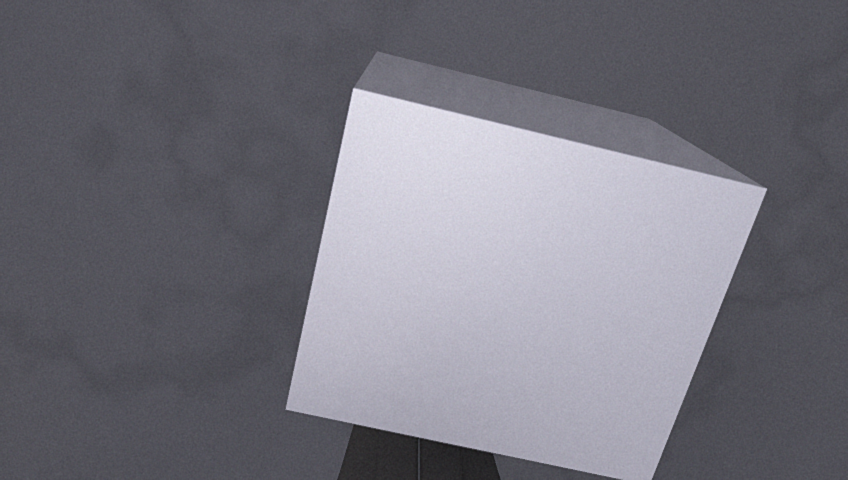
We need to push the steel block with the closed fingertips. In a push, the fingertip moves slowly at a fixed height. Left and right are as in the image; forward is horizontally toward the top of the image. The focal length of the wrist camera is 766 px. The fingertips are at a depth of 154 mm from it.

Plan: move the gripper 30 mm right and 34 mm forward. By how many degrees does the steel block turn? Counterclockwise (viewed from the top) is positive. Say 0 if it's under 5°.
34
